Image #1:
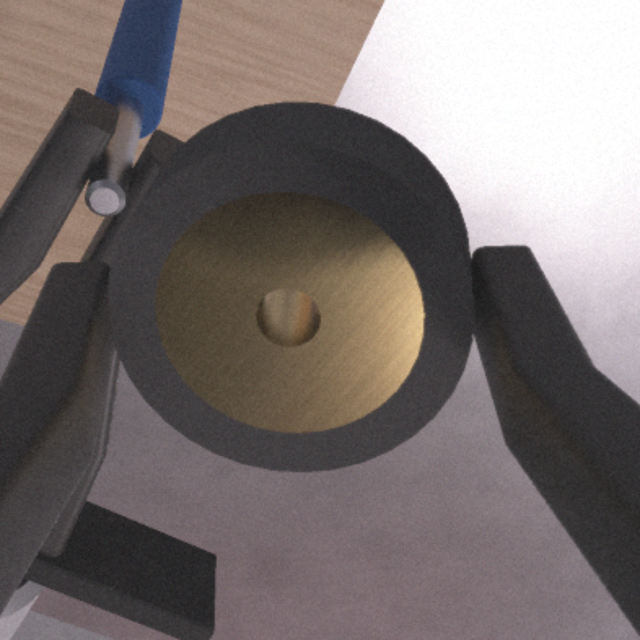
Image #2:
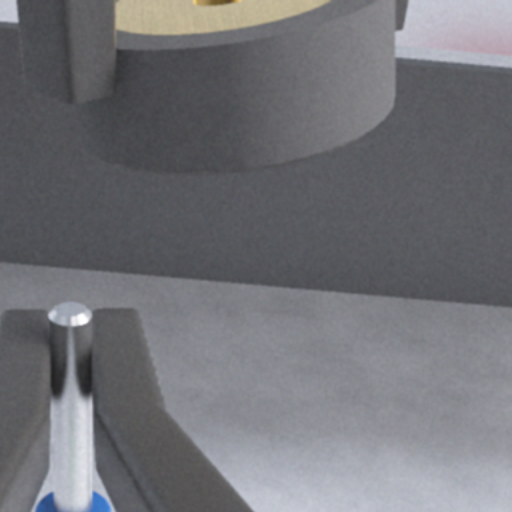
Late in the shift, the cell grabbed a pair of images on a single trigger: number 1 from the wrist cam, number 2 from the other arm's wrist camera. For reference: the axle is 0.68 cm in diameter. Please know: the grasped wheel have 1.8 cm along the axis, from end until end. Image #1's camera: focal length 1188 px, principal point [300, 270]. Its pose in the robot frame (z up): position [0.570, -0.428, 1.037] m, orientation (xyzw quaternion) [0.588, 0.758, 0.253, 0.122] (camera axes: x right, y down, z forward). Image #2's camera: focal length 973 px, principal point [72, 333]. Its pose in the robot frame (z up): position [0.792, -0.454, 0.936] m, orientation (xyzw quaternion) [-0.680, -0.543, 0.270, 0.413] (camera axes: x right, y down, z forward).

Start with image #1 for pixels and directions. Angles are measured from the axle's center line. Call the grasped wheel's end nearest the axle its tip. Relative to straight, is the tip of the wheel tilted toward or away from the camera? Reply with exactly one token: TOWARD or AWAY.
AWAY
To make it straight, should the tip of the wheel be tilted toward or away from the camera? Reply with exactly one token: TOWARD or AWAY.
TOWARD
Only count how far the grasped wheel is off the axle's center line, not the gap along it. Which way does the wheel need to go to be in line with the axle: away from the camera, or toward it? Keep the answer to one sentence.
It needs to go away from the camera.
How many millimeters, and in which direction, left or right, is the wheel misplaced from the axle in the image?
32 mm, right
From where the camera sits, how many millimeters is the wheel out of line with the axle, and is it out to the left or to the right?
32 mm, to the right
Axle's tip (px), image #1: [104, 201]
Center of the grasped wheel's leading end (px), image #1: [301, 261]
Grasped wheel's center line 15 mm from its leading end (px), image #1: [290, 306]
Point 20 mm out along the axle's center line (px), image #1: [90, 258]
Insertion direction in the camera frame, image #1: [-0.04, -0.49, 0.87]
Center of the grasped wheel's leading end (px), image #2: [232, 114]
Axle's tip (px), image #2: [70, 309]
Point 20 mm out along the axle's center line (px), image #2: [68, 191]
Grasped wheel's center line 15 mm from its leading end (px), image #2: [224, 20]
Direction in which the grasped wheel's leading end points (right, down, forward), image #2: [0.17, 0.84, 0.51]
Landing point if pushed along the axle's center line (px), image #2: [221, 256]
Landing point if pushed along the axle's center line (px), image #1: [296, 188]
